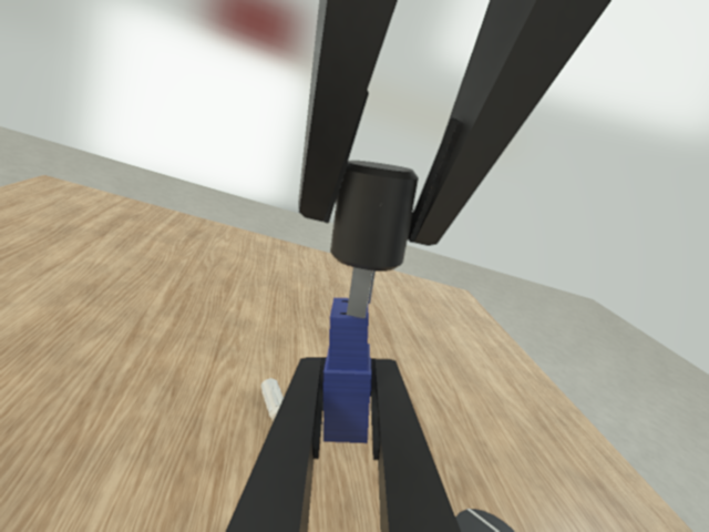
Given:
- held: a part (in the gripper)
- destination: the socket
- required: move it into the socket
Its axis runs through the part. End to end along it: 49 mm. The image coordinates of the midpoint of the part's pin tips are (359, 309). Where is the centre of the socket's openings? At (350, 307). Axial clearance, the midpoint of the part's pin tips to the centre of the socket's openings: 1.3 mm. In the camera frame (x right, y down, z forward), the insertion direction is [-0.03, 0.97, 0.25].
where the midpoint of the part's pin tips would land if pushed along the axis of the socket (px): (358, 312)
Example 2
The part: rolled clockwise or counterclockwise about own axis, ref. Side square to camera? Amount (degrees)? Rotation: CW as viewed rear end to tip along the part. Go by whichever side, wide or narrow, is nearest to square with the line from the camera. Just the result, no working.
clockwise, 6°
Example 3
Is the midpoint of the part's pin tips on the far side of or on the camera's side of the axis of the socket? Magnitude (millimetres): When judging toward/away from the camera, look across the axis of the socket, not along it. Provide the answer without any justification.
camera's side, 4.9 mm
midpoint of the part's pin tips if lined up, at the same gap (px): (350, 304)
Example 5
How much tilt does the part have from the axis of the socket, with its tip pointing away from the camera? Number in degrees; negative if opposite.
5
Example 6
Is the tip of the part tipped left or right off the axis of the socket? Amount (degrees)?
left, 6°
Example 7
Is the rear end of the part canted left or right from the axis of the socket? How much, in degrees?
right, 6°
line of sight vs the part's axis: 65°
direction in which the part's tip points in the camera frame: [-0.13, 0.94, 0.32]
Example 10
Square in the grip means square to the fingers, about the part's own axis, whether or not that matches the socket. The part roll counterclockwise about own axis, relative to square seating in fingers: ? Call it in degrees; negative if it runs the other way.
-22
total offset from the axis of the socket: 5.8 mm
